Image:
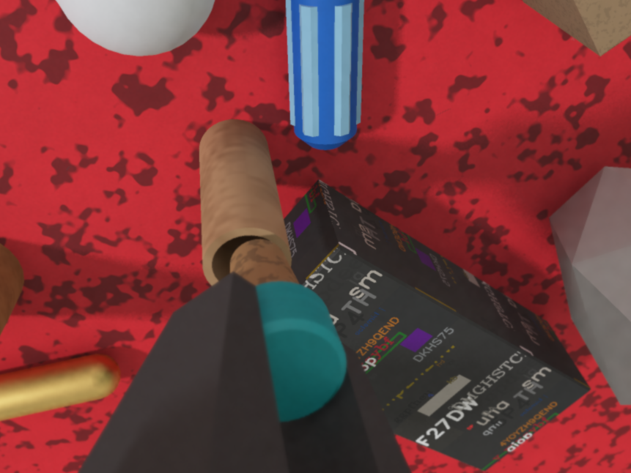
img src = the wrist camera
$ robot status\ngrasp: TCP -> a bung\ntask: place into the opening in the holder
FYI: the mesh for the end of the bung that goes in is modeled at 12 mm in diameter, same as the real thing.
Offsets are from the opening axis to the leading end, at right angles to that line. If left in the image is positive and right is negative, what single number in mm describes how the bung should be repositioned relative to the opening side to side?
+2 mm
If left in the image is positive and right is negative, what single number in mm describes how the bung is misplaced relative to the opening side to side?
-2 mm
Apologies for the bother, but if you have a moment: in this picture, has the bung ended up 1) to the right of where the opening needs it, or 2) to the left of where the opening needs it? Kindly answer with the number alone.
1
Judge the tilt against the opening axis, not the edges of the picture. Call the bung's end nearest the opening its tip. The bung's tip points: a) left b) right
a
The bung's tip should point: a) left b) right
b
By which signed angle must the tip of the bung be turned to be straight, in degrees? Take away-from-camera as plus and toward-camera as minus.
-10.3°
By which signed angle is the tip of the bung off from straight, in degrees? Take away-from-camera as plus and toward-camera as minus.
+10.3°
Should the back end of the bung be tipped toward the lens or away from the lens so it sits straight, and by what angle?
Away from the lens, 10.3°
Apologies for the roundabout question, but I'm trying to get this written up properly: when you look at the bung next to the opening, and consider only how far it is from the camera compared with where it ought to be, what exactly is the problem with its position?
It's too close to the camera
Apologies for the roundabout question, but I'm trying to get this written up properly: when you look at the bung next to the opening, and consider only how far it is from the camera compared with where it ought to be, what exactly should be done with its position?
Move it farther from the camera
